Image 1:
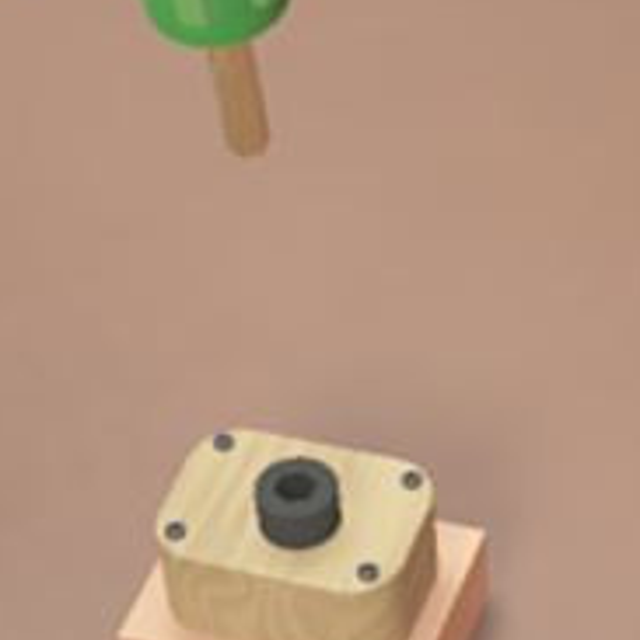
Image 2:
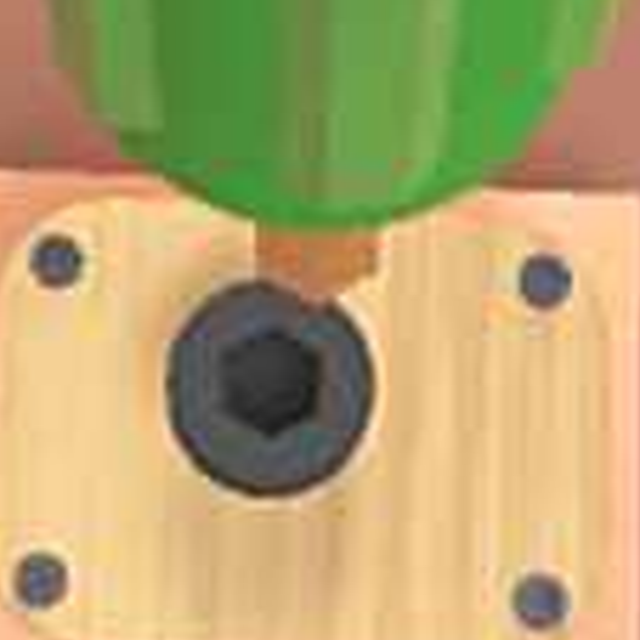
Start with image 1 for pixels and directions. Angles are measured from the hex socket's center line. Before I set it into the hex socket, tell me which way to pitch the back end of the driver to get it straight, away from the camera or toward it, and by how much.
Away from the camera by 10°
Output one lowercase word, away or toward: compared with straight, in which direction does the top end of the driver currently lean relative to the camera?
toward
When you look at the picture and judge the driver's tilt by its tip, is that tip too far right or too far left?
The tip is too far right.
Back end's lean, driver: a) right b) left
b
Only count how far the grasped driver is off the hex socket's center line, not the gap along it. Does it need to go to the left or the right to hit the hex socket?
right
